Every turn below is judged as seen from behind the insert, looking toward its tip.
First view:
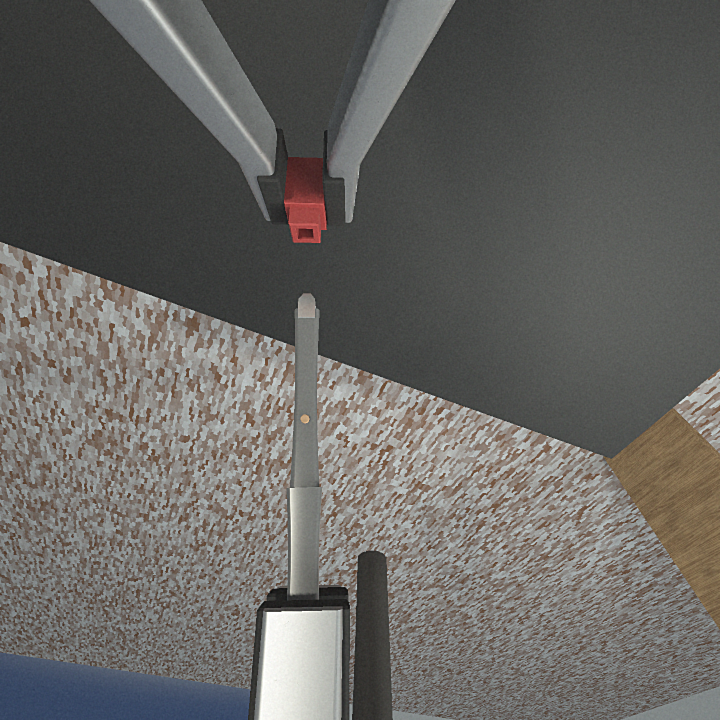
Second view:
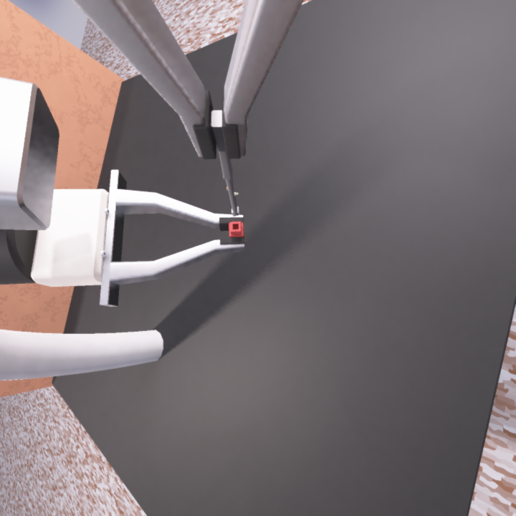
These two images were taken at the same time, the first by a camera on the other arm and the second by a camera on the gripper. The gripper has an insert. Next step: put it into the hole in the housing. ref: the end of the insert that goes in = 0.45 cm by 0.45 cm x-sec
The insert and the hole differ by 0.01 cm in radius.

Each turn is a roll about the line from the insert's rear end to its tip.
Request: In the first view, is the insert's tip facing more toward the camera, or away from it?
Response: Away
